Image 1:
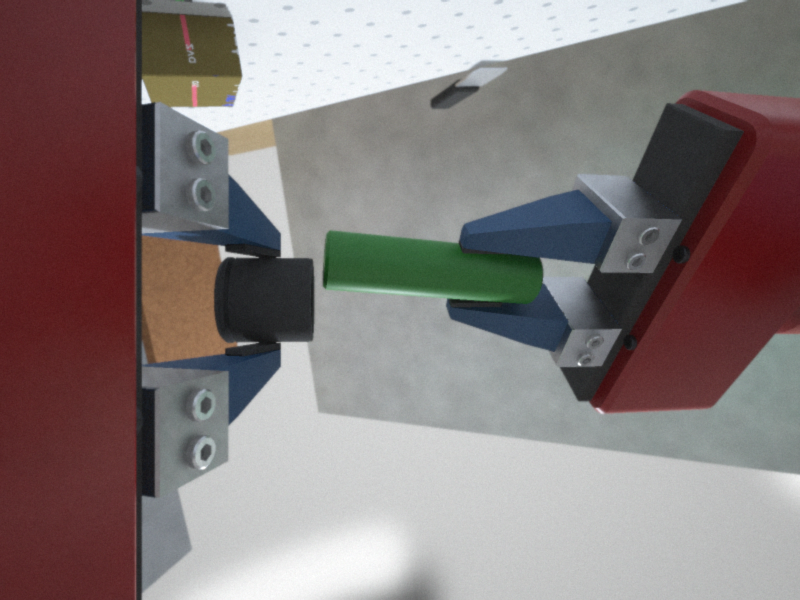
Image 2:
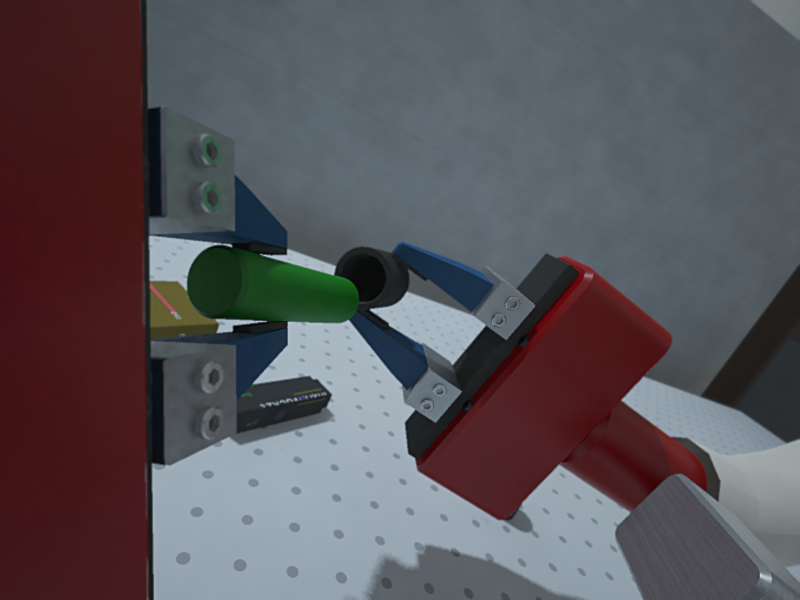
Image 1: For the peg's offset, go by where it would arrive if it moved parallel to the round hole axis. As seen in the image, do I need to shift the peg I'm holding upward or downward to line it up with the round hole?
downward
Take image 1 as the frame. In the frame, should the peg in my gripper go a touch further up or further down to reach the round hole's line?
down
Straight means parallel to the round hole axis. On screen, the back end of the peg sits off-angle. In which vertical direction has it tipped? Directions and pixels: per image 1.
Down
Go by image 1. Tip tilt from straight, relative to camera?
3° toward the camera.
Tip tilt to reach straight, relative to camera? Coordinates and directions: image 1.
3° away from the camera.
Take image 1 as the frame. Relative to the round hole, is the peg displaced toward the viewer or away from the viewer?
Away from the viewer
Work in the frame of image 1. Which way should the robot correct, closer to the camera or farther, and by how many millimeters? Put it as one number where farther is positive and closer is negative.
-1.8 mm
